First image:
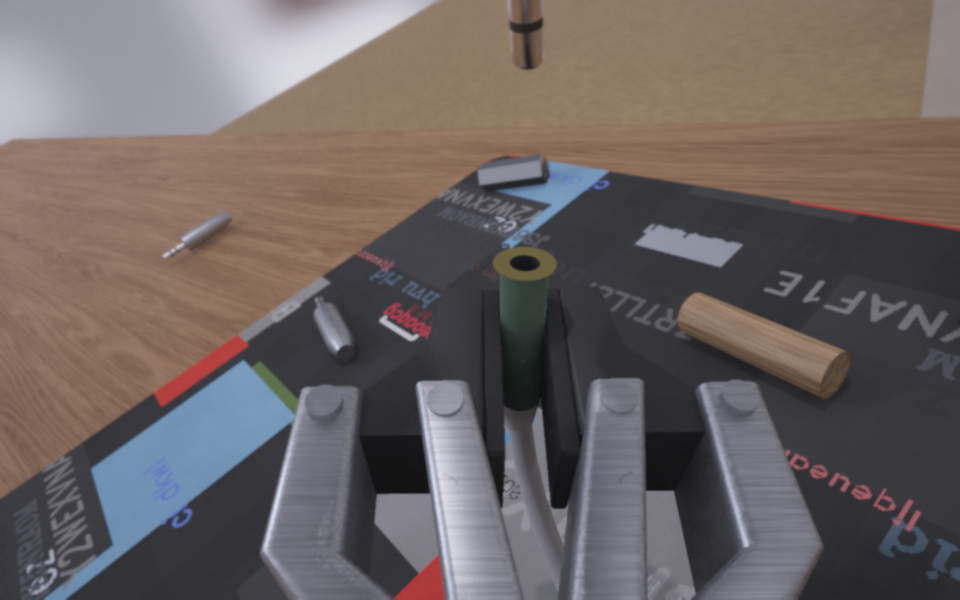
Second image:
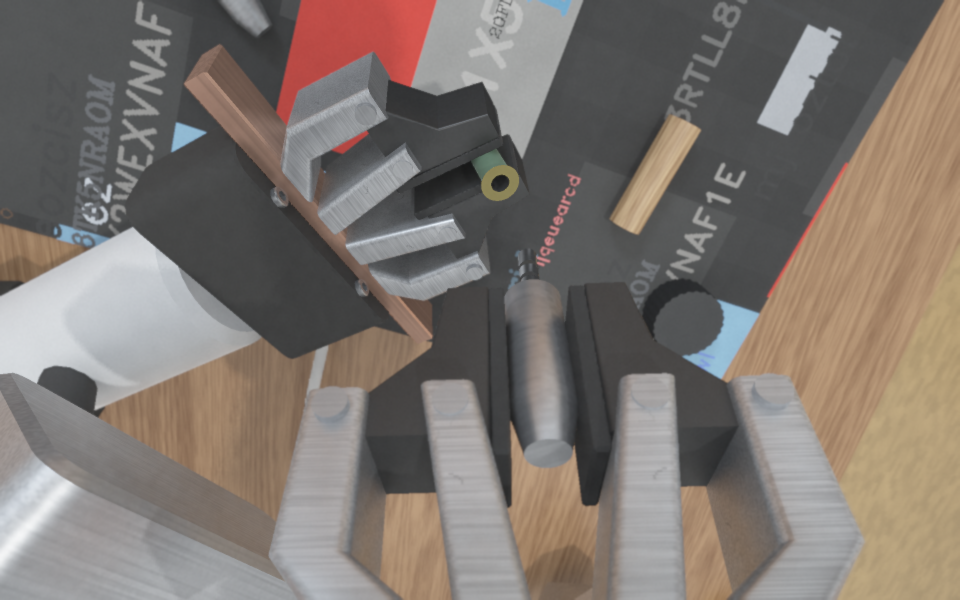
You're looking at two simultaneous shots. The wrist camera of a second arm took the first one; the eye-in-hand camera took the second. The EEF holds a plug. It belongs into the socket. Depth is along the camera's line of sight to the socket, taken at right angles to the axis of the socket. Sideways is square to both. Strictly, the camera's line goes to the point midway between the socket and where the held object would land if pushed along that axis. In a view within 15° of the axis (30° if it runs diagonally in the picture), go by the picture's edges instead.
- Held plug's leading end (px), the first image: x=528, y=64
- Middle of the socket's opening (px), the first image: x=524, y=263
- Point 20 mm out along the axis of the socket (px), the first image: x=530, y=120
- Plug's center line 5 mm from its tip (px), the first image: x=525, y=17
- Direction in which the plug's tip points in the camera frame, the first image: [0.12, 0.66, 0.74]
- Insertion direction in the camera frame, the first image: [0.01, 0.81, 0.58]
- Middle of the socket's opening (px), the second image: x=500, y=183
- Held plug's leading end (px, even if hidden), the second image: x=527, y=254
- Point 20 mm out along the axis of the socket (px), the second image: x=528, y=230
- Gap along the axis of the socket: 27.0 mm
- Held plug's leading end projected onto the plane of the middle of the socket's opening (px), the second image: x=489, y=186
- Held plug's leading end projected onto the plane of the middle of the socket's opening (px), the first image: x=521, y=272
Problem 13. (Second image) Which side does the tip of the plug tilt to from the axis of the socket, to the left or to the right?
Right
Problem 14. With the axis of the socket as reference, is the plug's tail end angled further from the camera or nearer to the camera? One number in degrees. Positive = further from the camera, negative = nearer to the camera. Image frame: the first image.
-14
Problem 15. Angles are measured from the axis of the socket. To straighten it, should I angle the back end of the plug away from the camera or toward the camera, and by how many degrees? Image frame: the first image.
Away from the camera, 14 degrees
